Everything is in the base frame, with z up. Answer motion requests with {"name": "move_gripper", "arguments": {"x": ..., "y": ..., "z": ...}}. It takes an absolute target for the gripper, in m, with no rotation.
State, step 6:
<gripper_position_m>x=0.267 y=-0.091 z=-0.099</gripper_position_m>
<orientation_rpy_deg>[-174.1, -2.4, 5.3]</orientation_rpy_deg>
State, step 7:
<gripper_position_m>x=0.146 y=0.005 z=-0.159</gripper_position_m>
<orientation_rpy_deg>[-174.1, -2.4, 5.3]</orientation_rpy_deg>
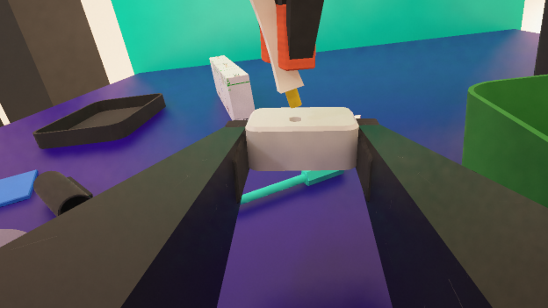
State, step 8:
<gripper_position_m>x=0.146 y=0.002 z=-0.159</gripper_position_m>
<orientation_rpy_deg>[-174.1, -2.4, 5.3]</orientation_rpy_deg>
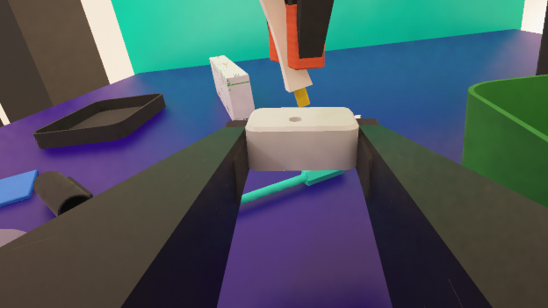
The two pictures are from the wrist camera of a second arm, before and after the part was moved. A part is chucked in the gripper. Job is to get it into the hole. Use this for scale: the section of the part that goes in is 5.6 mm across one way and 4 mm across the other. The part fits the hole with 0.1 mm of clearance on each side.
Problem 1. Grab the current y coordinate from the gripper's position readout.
0.002 m
